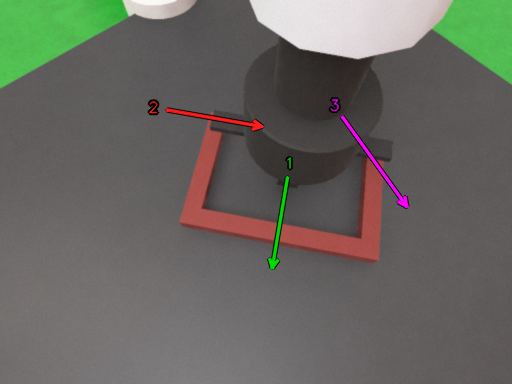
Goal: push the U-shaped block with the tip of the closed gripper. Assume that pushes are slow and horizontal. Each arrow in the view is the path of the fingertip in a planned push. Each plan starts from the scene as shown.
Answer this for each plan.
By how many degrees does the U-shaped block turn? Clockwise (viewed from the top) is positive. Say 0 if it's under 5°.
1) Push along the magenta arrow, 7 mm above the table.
30
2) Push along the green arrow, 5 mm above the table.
0
